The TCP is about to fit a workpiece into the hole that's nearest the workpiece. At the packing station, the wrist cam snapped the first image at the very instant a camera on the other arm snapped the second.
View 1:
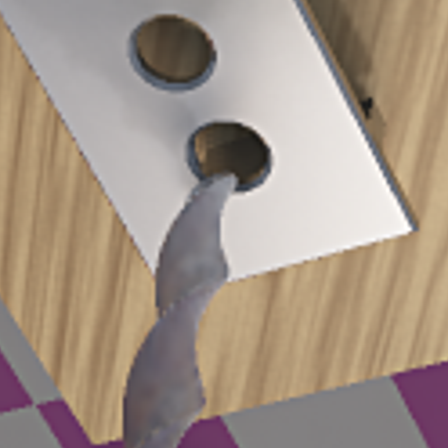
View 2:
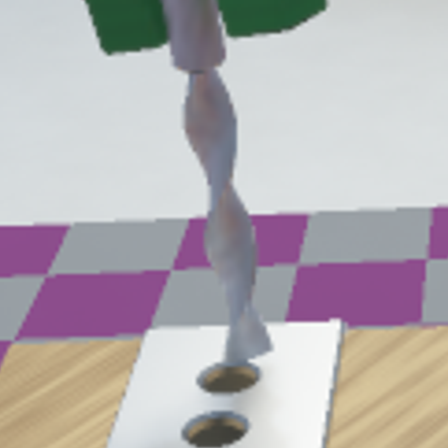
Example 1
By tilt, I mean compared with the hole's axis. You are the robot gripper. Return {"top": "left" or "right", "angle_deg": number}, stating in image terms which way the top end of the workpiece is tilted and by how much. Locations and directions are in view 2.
{"top": "left", "angle_deg": 2}
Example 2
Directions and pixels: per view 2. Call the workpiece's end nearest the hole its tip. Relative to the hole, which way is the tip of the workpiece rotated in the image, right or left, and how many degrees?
Right, 2 degrees
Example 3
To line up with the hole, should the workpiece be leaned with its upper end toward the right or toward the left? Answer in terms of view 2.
Its upper end should be leaned toward the right.
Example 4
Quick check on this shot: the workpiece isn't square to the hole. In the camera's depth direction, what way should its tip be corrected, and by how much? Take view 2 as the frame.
Away from the camera, 2°
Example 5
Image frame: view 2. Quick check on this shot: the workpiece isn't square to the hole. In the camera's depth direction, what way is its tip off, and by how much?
Toward the camera, 2°
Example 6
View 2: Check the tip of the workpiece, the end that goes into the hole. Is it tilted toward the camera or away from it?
Toward the camera
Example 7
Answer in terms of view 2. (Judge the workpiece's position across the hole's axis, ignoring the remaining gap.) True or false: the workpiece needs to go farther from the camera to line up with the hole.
False
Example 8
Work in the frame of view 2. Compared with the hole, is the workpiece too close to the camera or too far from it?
Too far
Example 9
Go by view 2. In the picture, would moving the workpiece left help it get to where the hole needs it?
Yes
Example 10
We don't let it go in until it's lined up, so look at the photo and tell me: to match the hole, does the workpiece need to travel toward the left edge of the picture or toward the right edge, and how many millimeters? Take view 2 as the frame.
Toward the left edge, 2.6 mm
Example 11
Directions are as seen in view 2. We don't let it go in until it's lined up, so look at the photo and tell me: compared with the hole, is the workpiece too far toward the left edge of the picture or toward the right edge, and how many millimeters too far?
Toward the right edge, 2.6 mm
